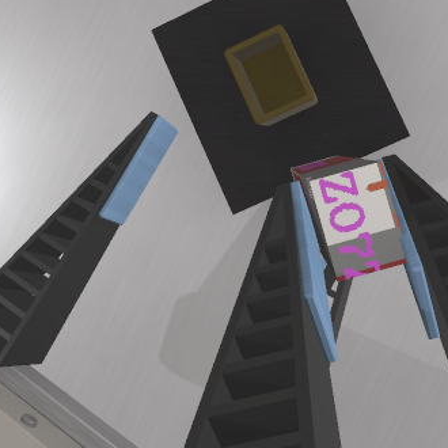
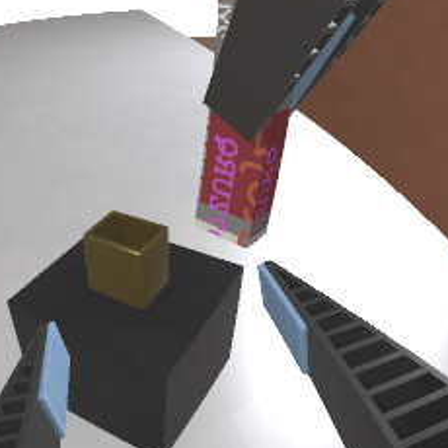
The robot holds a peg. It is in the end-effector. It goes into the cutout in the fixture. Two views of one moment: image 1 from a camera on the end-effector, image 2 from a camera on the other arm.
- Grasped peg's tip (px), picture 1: (322, 194)
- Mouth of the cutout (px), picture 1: (268, 74)
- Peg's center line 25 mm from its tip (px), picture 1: (332, 201)
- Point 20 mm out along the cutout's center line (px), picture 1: (260, 67)
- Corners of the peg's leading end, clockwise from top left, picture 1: (290, 168), (336, 155), (354, 219), (308, 232)
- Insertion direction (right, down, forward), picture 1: [0.15, 0.03, 0.99]
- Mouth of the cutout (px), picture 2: (126, 230)
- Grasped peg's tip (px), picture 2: (230, 229)
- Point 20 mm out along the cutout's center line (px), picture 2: (123, 180)
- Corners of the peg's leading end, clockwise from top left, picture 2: (194, 225), (216, 212), (266, 233), (246, 248)
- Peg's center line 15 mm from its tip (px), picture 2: (238, 184)
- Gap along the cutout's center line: 12 mm
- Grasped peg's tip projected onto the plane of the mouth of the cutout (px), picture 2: (227, 261)
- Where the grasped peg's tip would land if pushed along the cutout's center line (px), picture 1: (323, 190)

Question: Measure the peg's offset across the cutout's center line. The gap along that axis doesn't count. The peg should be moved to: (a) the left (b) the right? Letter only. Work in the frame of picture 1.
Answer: a

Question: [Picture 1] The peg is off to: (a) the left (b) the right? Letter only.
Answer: b

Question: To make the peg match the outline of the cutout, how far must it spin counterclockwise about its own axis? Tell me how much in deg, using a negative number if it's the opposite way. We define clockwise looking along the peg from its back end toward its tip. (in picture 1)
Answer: 9

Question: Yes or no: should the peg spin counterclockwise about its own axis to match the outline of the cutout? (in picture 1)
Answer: Yes

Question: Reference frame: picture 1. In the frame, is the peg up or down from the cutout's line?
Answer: It's down from the line in the frame.

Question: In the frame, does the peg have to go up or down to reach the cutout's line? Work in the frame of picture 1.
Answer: It has to go up in the frame.

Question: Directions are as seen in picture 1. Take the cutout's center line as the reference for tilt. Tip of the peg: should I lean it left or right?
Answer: Right.

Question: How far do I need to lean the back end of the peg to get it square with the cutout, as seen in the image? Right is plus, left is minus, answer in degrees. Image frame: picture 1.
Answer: -7°

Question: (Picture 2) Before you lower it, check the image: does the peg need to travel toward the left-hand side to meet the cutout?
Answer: Yes

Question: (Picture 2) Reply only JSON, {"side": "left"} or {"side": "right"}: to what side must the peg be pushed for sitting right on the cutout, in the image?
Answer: {"side": "left"}
